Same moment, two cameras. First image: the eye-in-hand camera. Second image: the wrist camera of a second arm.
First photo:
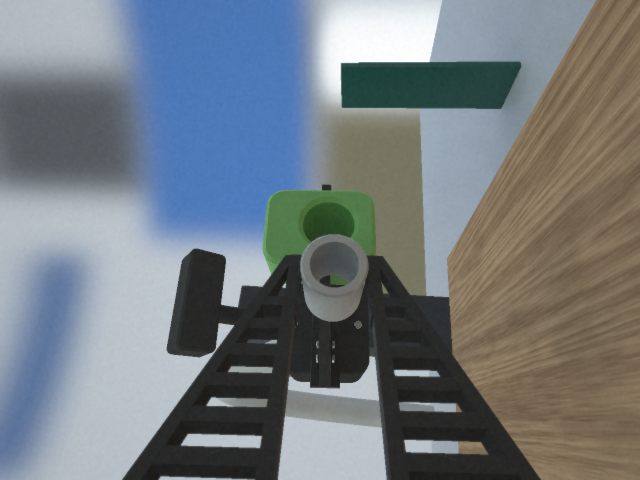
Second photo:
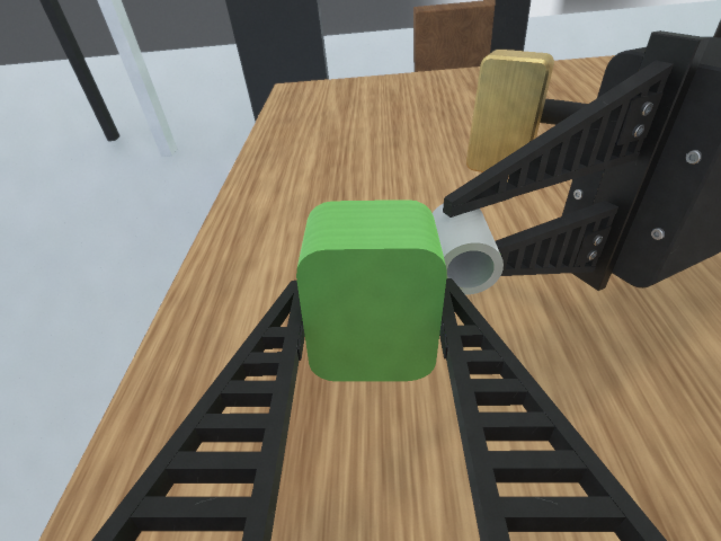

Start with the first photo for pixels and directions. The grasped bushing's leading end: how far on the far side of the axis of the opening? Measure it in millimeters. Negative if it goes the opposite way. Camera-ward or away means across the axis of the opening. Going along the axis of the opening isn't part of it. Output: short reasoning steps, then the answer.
The first photo: leading end at (332, 293), opening at (328, 222)
The second photo: leading end at (470, 269), opening at (368, 276)
Let g be the gap along the axis, d the offset away from the first photo's camera, and s the offset to the right in the first photo
s ≈ 1.9 mm
In the first photo it looks -26.3 mm out along the axis: 0.48 g + 0.88 d - 0.01 s = -26.3
In the second photo it looks 1.9 mm out along the axis: 0.61 g - 0.01 d - 0.79 s = 1.9
Solving: g = 5.0 mm, d = -32.6 mm
Answer: -32.6
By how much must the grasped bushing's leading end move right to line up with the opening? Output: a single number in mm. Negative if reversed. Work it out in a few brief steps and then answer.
Leading end at (332, 293), opening at (328, 222)
Gap along the axis ≈ 5.1 mm
Pushed straight in, it lands at (332, 298)
Its miss has a component of 4.8 px right
Scale that way ≈ 2.51 px/mm
Offset = 4.8 / 2.51 = 1.9 mm
Answer: -1.9
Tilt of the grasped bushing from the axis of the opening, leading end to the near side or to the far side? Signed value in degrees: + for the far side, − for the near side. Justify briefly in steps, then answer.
If it were straight, the grasped bushing would be seen about 18° from end-on
It's seen about 18° from end-on
Its rear end leans 18 - 18 = 0°
Answer: 0
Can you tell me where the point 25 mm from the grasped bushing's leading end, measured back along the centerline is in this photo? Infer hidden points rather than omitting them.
(334, 268)
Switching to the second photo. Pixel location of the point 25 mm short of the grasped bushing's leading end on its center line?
(457, 229)
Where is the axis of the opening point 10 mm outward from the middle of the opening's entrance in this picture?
(368, 257)
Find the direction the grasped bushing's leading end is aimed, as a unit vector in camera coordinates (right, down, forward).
[-0.01, 0.60, -0.80]
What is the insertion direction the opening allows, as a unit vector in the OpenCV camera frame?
[-0.01, 0.60, -0.80]
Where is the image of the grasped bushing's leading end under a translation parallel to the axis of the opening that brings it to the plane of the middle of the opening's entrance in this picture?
(473, 279)
